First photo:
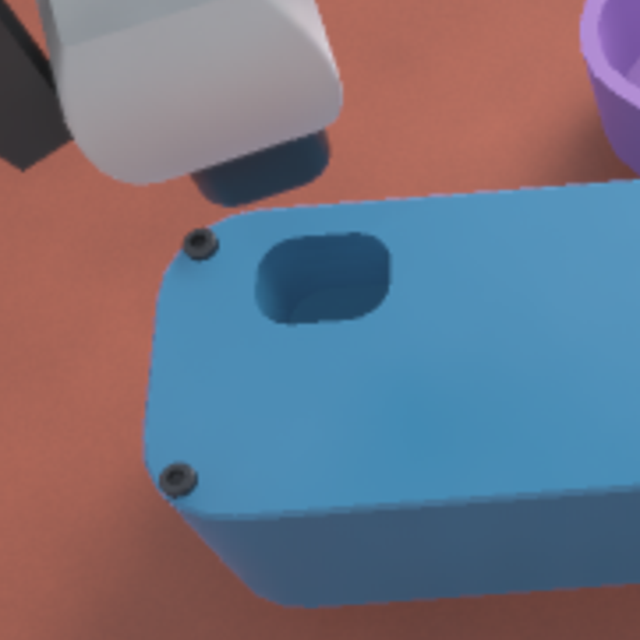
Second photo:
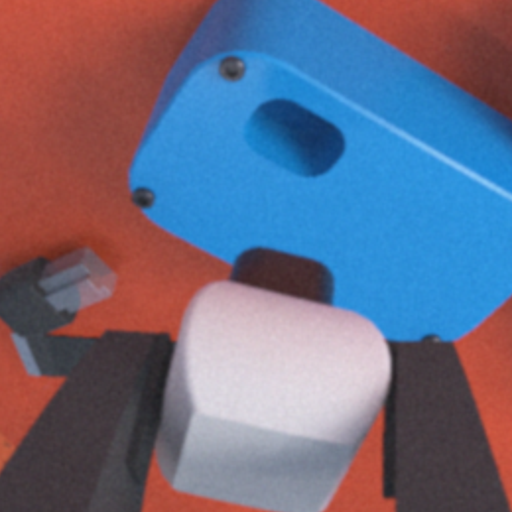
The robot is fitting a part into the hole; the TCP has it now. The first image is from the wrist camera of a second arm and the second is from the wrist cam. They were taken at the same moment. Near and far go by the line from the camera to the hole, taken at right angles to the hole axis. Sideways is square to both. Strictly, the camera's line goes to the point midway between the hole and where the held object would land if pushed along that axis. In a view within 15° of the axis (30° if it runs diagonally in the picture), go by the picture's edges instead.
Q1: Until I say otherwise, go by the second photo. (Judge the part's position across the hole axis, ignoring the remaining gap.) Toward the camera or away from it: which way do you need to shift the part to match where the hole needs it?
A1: Toward
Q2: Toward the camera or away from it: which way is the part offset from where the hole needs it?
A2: Away
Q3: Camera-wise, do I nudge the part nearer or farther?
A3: nearer
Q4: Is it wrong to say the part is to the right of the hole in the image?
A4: No
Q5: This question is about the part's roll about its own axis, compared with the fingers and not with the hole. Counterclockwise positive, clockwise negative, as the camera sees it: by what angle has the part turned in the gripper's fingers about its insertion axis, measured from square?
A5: -19°
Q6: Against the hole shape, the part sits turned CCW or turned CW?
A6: CCW
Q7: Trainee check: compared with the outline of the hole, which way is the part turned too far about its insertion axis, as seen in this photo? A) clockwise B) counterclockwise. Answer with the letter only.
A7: B
